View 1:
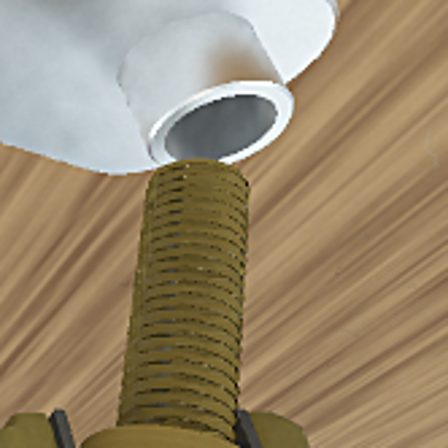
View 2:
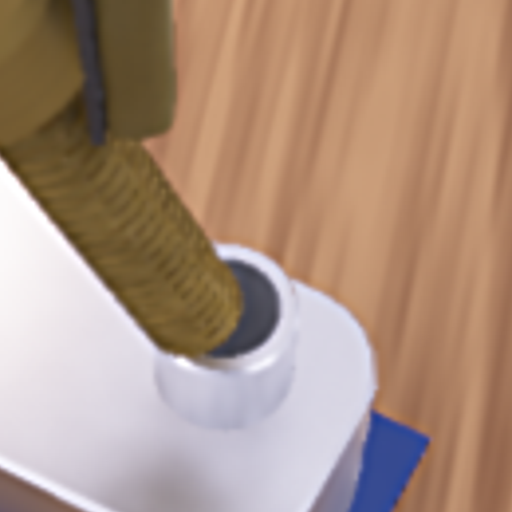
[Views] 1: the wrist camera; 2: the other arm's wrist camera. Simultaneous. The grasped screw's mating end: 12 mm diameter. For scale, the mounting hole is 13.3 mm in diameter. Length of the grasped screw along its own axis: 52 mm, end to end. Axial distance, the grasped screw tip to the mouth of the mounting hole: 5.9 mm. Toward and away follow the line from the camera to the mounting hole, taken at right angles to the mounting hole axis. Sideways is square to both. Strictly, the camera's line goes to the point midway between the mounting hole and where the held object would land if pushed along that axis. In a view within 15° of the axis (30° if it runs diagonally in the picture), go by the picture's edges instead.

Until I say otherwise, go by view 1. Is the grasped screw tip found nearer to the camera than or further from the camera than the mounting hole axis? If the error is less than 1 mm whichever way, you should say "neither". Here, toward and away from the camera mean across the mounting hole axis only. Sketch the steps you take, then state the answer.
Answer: View 1: tip at (197, 186), mounting hole at (219, 130)
View 2: tip at (194, 313), mounting hole at (223, 307)
Let g be the gap along the axis, d the offset away from view 1's camera, and s the offset to the right in view 1
s ≈ -5.0 mm
In view 1 it looks 5.9 mm out along the axis: 0.81 g + 0.58 d + 0.01 s = 5.9
In view 2 it looks -0.6 mm out along the axis: 0.52 g - 0.72 d + 0.46 s = -0.6
Solving: g = 6.0 mm, d = 1.9 mm
Answer: further

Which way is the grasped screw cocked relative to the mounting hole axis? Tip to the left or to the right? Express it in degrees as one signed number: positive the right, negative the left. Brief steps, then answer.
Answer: Tip at (197, 186)
30 mm back along its center line: (180, 371)
If it were straight, that would be at (287, 384)
The difference has a component of 91.5 px to the left
At about 9.91 px/mm, that's 91.5 / 9.91 = 9.2 mm
Its back end leans asin(9.2 / 30) = 18° that way, so its tip points to the right
Answer: 18

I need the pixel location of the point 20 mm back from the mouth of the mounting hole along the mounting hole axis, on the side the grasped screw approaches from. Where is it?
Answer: (279, 250)

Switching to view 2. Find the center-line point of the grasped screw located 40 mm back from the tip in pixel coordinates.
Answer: (16, 79)

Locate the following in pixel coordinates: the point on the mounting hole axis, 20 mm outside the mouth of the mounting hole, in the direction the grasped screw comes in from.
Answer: (223, 202)

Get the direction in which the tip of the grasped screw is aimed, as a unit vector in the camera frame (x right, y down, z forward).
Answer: [0.34, 0.30, 0.89]

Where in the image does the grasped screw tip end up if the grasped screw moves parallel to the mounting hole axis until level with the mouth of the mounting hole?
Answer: (195, 340)

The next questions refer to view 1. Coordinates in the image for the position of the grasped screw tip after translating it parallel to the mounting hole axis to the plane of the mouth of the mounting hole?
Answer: (182, 153)
